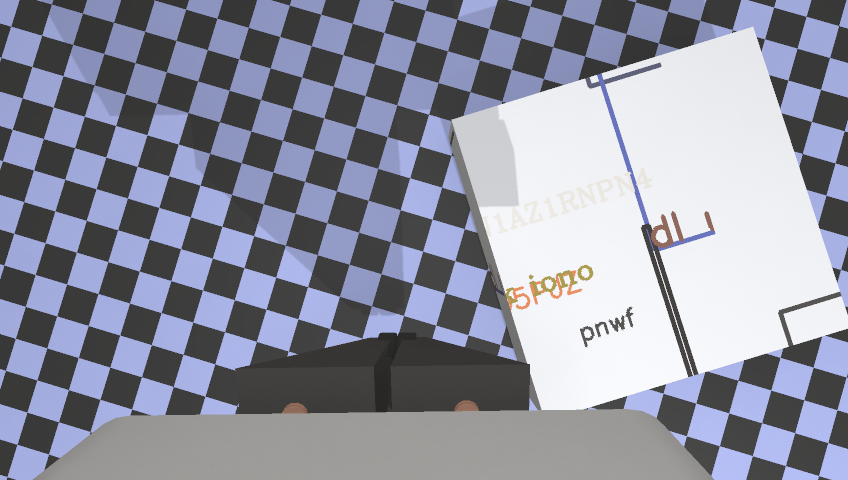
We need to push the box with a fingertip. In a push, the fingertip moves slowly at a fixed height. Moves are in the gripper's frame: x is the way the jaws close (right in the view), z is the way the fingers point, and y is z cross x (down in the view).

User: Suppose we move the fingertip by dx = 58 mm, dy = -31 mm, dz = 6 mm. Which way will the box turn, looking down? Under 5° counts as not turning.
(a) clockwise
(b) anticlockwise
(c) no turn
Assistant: c
